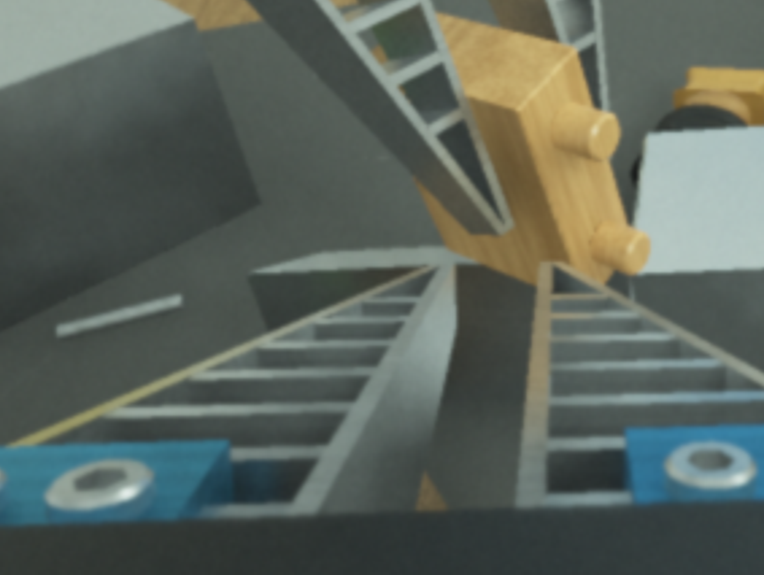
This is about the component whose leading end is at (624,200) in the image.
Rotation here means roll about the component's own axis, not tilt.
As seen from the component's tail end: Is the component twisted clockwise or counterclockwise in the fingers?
Clockwise
